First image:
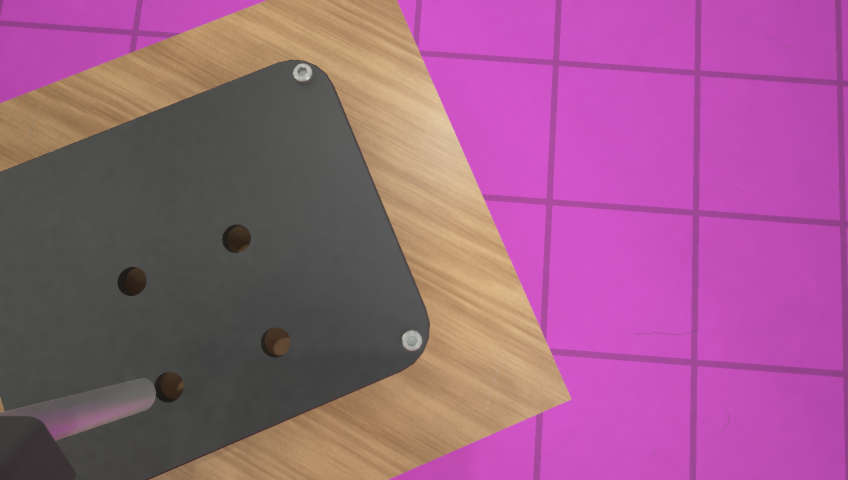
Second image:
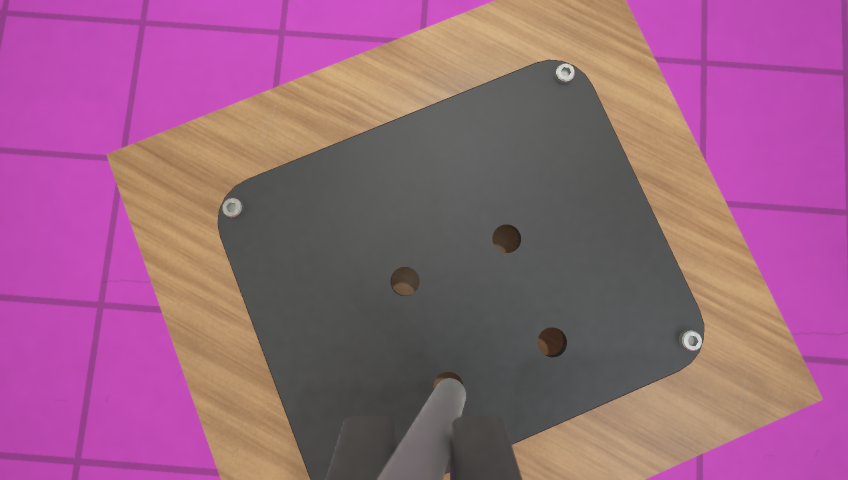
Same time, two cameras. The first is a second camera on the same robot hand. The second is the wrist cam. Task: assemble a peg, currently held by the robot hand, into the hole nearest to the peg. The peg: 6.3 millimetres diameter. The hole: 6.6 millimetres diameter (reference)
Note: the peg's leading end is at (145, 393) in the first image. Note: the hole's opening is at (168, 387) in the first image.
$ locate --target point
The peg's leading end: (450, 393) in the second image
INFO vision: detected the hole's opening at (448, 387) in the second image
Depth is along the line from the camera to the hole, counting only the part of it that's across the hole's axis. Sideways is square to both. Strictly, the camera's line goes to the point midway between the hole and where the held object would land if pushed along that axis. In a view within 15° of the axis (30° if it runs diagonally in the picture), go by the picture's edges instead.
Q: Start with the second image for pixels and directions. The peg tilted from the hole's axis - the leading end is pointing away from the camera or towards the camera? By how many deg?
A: 5° away

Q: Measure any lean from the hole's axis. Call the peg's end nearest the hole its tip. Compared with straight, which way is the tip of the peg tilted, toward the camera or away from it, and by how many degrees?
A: Away from the camera, 5°

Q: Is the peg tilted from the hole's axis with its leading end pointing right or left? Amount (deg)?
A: 10° right

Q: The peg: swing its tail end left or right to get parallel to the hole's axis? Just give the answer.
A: Right

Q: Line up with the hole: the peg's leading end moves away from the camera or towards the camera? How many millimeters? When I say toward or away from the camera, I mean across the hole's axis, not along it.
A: 1 mm away

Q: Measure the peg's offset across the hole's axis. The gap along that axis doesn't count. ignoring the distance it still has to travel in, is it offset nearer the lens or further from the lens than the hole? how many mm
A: nearer the lens, 1 mm
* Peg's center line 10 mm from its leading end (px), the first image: (95, 408)
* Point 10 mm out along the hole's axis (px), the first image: (134, 402)
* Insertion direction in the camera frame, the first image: [0.00, 0.09, 1.00]
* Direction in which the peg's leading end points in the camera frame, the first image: [0.18, 0.13, 0.97]
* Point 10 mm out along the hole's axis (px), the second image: (451, 402)
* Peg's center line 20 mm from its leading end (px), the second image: (435, 427)
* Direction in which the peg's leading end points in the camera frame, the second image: [0.18, 0.13, 0.97]
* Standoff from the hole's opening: 7 mm
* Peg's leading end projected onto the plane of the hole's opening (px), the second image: (448, 383)
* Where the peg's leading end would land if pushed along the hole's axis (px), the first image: (169, 383)
